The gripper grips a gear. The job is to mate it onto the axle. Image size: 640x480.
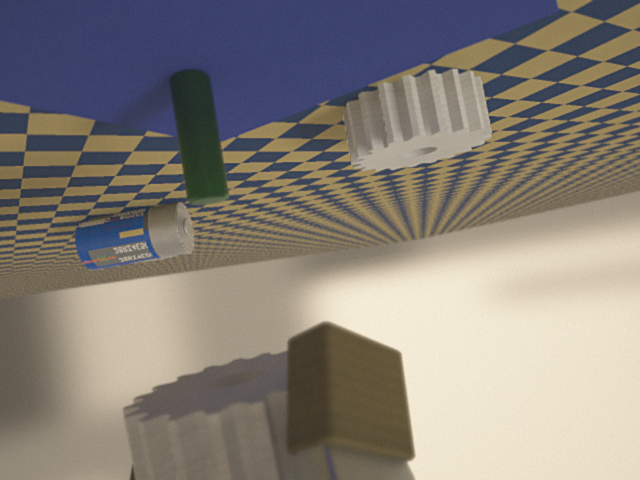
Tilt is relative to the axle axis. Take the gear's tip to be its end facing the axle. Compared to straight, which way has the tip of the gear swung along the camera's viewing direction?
Toward the camera
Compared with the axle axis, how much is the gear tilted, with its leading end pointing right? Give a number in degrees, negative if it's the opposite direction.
-2
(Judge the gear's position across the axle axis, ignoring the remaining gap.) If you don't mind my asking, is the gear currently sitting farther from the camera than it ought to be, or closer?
farther
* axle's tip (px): [208, 201]
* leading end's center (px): [236, 378]
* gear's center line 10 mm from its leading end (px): [246, 429]
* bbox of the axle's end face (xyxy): [191, 197, 226, 205]
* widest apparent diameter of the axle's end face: 36 px
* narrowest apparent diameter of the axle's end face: 6 px
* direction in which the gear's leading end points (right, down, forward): [-0.20, -0.98, 0.03]
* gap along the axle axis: 35.0 mm
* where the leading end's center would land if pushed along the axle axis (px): [209, 203]
